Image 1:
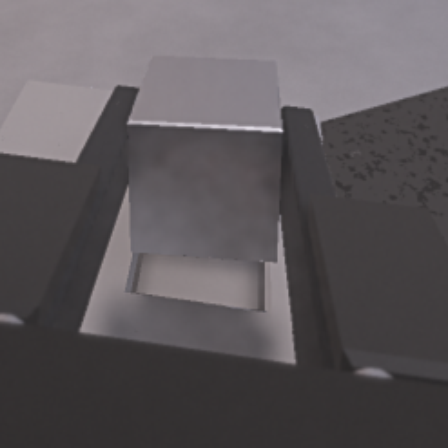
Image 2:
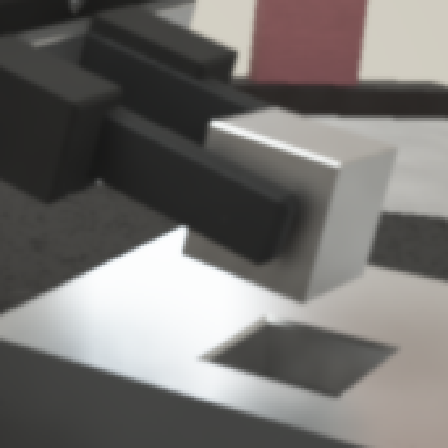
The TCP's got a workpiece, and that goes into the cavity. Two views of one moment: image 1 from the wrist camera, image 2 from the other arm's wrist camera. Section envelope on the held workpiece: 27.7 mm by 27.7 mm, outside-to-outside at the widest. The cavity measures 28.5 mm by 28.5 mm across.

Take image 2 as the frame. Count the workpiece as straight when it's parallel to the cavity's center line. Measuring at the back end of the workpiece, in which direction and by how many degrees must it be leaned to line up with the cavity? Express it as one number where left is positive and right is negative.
+10°
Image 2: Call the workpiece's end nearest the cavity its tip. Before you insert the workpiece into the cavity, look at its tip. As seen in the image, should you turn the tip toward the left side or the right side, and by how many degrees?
The right side, 10 degrees
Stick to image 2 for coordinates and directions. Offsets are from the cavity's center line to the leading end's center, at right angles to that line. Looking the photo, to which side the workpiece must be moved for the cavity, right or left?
Right
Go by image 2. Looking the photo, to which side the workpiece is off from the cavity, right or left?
Left
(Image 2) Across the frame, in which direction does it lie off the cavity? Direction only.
left
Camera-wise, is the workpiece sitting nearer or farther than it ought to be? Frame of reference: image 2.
farther
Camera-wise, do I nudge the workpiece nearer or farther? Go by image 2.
nearer
